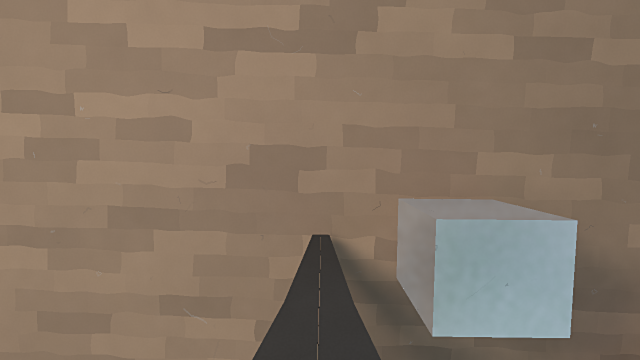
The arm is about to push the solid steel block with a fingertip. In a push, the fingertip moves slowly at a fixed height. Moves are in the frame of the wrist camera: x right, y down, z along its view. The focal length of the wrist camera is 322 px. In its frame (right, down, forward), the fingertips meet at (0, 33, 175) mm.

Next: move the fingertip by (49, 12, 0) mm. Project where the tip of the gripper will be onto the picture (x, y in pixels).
(410, 262)

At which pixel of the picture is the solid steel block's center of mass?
(467, 255)

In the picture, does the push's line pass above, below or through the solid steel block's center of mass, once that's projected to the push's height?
Below it

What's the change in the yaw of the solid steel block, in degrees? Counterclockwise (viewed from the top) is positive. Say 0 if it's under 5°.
26
